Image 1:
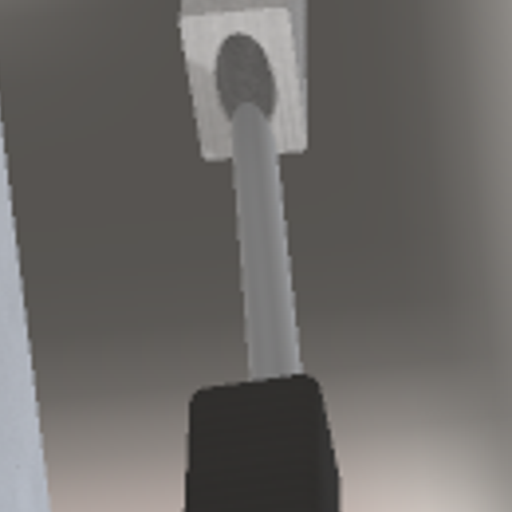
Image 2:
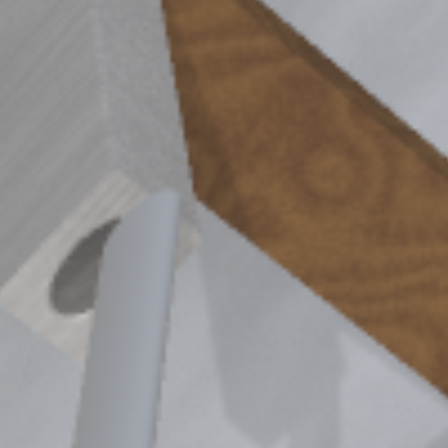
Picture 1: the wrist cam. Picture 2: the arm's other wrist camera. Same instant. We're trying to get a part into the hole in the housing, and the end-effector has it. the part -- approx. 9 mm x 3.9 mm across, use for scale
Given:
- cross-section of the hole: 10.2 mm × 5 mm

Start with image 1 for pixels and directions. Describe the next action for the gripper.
Tilt the part's back end 2° to the left and 7° further from the camera, pivoting on its tip. Turn it 3° clockwise, as seen from its back end. Shift the part 0.0009 m to the left and 0.0052 m nearer to the camera. Then push it straight in.

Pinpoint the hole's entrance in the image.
[244, 85]

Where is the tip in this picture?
[254, 147]

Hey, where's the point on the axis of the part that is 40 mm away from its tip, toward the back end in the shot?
[275, 371]

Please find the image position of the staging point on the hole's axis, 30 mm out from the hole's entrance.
[242, 281]

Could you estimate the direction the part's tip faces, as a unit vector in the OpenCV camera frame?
[-0.11, -0.56, 0.82]

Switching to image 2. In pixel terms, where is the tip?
[141, 232]

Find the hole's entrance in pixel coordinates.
[98, 269]

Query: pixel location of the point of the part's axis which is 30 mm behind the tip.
[113, 440]

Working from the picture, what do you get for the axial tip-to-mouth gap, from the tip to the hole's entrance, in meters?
0.0021 m

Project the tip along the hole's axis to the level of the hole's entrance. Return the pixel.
[140, 220]

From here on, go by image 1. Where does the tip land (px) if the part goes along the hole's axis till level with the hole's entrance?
[254, 135]

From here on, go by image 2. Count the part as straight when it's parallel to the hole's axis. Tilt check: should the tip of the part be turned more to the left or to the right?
left

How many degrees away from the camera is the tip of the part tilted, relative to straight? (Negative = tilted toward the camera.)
-2°

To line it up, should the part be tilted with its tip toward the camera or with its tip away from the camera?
Tilt it 2° with its tip away from the camera.

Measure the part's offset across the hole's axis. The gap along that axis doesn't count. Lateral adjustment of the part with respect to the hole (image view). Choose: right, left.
Left

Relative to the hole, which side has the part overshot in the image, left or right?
Right
